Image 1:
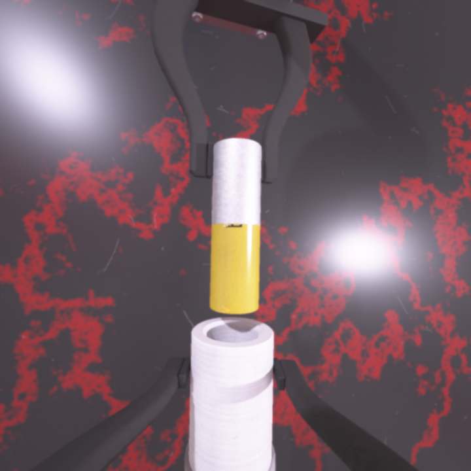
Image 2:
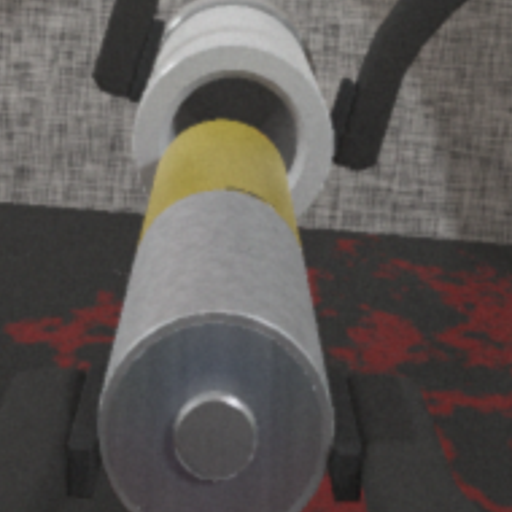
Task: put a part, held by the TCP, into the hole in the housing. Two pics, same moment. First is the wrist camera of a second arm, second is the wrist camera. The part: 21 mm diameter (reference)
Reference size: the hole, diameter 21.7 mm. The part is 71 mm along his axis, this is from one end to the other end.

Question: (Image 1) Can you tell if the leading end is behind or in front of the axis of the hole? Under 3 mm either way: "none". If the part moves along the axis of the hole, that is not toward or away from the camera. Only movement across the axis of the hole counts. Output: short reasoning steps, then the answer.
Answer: Image 1: leading end at (234, 307), hole at (232, 330)
Image 2: leading end at (221, 186), hole at (232, 144)
Let g be the gap along the axis, d the offset away from image 1's camera, and s the offset to the right in image 1
s ≈ 0.4 mm
In image 1 it looks 9.2 mm out along the axis: 0.94 g + 0.35 d = 9.2
In image 2 it looks 6.4 mm out along the axis: 0.26 g + 0.92 d - 0.3 s = 6.4
Solving: g = 8.0 mm, d = 4.8 mm
Final answer: Behind
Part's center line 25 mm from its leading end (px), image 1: (235, 249)
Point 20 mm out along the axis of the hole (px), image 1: (233, 281)
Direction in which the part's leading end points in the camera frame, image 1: [-0.02, 1.00, -0.02]
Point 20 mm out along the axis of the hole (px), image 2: (233, 180)
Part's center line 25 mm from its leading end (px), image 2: (220, 244)
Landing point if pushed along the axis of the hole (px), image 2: (221, 171)
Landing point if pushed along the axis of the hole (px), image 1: (233, 325)
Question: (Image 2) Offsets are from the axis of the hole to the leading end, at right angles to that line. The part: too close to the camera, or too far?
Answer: Too far
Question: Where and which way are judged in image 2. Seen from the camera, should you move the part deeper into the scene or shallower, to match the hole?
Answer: Shallower
